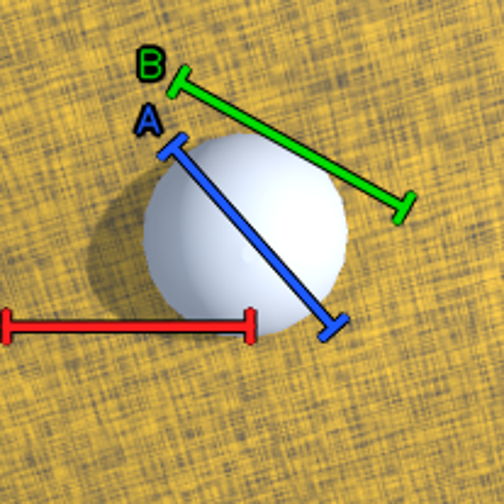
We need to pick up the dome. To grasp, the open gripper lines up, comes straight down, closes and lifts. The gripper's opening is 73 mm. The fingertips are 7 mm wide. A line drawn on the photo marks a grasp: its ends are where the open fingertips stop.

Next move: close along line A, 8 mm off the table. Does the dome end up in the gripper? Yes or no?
Yes
